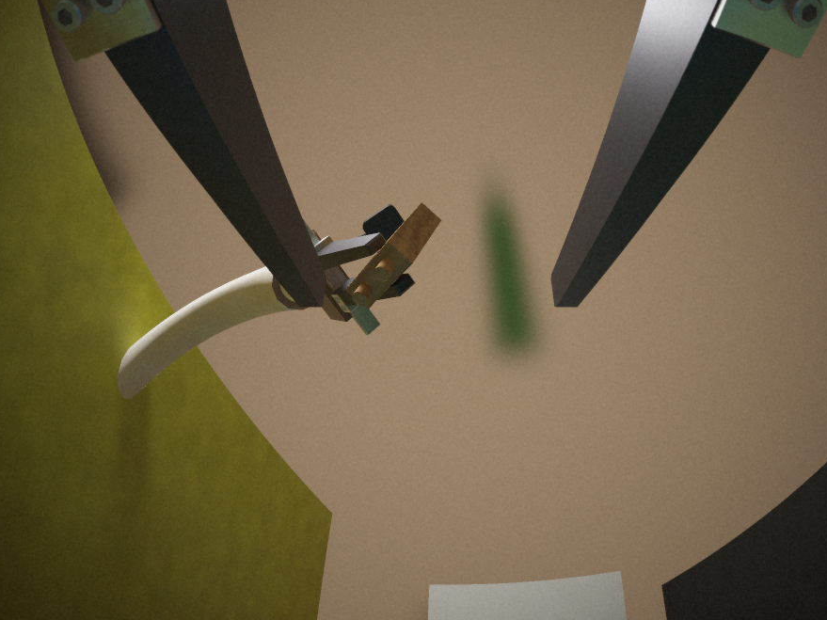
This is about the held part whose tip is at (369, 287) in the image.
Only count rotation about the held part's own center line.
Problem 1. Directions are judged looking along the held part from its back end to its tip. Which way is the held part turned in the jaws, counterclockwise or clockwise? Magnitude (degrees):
clockwise, 16 degrees
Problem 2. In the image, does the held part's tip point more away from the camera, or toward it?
toward
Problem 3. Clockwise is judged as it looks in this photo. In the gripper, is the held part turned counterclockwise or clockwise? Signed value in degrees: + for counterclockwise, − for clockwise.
16
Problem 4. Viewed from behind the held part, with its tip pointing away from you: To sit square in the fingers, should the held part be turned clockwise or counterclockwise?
counterclockwise
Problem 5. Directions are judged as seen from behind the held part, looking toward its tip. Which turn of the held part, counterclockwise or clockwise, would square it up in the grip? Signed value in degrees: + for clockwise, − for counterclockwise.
-16
